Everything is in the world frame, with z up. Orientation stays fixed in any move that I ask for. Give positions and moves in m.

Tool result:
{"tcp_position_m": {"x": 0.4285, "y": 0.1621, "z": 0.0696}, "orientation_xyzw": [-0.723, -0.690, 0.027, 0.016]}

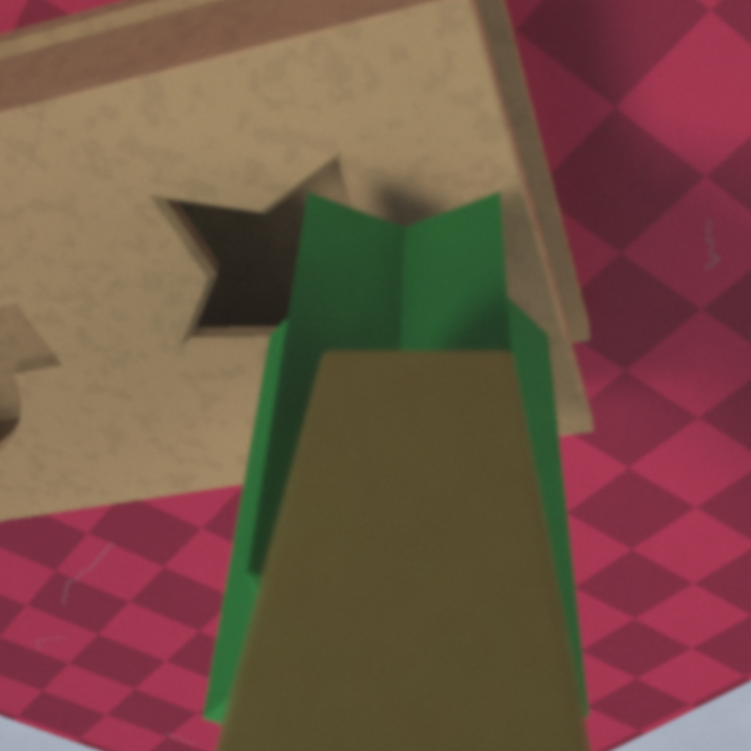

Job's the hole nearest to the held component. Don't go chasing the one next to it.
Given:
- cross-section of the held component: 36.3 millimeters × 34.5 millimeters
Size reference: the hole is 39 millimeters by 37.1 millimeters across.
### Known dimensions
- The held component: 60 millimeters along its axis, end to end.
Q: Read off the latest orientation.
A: [-0.723, -0.690, 0.027, 0.016]

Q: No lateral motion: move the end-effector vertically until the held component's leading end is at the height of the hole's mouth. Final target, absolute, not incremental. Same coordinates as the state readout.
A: {"x": 0.4285, "y": 0.1621, "z": 0.0614}
